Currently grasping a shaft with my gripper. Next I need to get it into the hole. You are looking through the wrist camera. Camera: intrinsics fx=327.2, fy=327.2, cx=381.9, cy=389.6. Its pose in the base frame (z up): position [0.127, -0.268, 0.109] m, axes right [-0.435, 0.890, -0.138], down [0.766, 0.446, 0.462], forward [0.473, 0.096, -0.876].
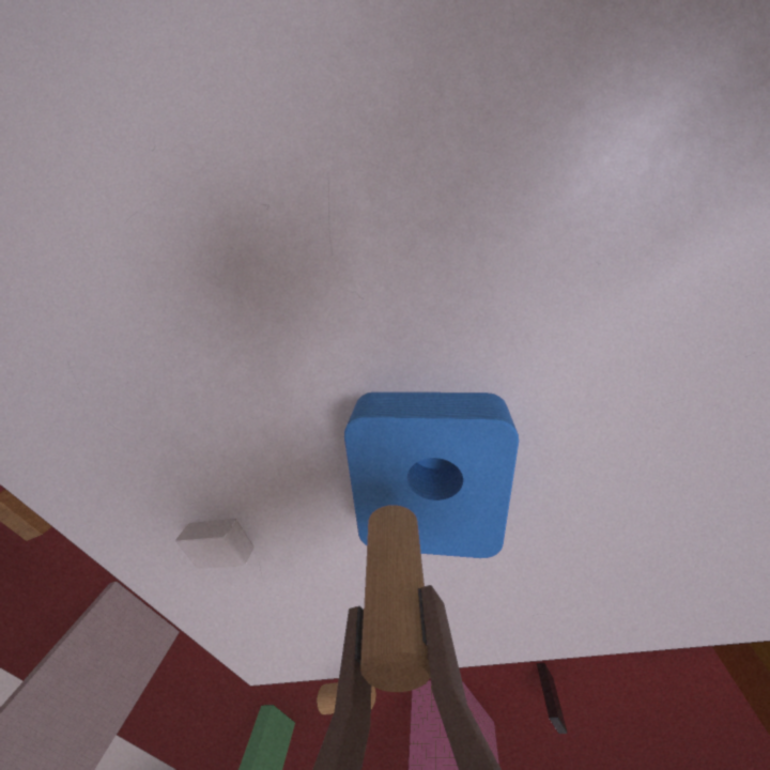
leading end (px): (392, 520)
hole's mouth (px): (434, 479)
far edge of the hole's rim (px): (432, 500)
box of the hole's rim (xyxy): [407, 457, 463, 500]
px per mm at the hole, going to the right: 2.1
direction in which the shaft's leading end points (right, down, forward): [0.00, -0.46, 0.89]
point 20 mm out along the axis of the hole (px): (435, 512)
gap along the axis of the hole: 18.9 mm
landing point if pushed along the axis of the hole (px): (396, 489)
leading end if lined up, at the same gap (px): (435, 510)

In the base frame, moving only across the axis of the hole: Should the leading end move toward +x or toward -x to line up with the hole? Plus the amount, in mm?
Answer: -x, 16.1 mm

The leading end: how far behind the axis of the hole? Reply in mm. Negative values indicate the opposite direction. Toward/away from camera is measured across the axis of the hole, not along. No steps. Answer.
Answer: +9.0

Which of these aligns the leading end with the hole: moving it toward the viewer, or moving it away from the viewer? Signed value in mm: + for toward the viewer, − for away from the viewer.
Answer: +9.0

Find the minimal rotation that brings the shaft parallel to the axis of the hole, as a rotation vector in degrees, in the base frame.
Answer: [7, 4, 0]

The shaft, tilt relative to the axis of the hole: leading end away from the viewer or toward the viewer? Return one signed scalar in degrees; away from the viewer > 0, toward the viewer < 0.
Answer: 0

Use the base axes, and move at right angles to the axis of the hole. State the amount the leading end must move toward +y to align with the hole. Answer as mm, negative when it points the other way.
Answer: +12.6

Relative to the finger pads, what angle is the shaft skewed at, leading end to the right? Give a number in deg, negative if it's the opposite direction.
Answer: 0

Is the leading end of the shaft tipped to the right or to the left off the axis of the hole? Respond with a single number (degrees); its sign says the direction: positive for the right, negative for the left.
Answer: -8

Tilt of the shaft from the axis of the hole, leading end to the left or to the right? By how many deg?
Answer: left, 8 degrees

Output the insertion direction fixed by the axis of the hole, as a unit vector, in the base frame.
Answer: [0.00, 0.00, -1.00]
